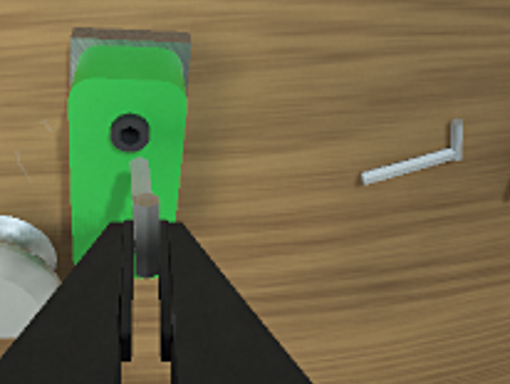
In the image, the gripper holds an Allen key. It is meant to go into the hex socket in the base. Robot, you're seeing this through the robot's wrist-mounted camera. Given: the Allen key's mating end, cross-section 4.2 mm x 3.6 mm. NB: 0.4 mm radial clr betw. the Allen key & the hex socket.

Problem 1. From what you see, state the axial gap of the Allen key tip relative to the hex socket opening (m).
0.009 m
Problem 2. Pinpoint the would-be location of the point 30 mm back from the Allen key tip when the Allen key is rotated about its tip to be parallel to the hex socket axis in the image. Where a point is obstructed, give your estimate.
(137, 274)
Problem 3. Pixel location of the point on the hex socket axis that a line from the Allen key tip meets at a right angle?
(128, 160)
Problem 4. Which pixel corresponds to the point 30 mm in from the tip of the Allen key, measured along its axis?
(146, 254)
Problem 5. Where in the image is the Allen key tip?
(139, 164)
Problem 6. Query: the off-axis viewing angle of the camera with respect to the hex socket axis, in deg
33.0 deg
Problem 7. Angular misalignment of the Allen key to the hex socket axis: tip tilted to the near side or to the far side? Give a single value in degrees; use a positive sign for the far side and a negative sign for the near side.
8.0
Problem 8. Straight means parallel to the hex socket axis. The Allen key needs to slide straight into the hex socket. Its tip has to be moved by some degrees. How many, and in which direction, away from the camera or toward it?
8.0 degrees, toward the camera.
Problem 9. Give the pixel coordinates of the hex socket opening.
(130, 136)
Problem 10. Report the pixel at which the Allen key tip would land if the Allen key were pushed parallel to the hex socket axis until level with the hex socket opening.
(139, 140)
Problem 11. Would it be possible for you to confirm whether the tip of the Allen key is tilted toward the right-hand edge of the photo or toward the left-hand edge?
It is tilted toward the left-hand edge.
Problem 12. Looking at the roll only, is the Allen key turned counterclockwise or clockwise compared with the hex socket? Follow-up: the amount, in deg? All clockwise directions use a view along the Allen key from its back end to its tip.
Unclear from this view: probably between 25.0 deg clockwise and 11.0 deg counterclockwise. A closer look or another angle would help.
